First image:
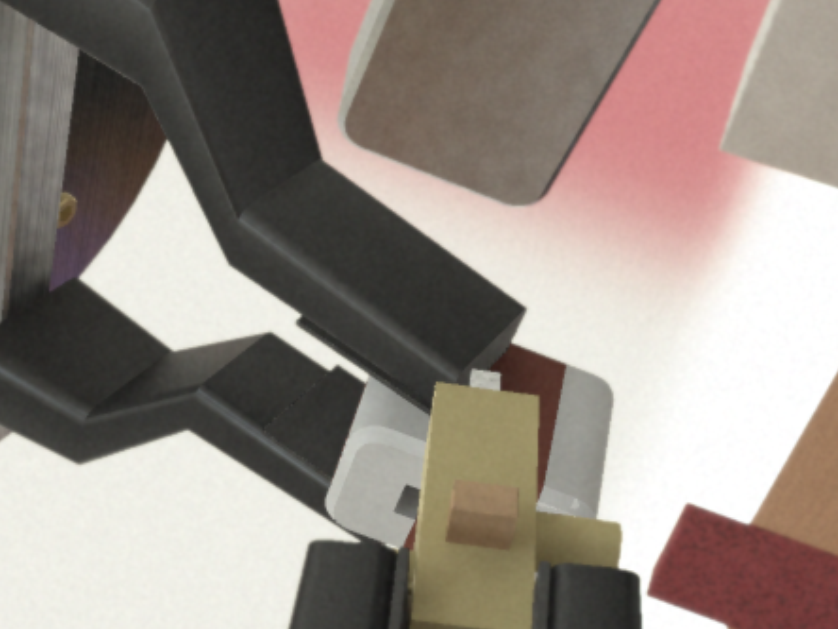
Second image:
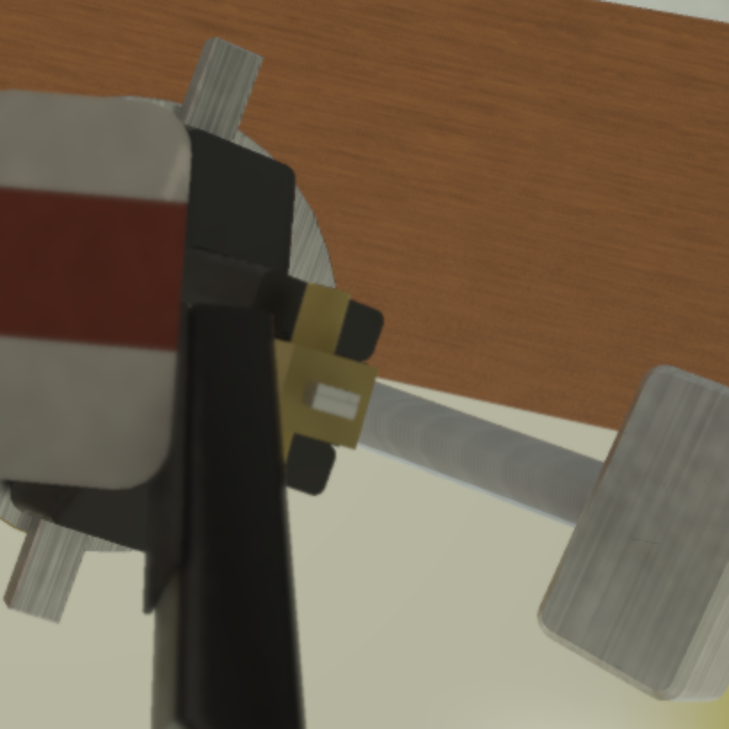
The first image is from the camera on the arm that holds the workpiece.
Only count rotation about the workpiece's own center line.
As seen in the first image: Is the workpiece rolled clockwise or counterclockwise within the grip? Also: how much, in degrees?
clockwise, 4.0°
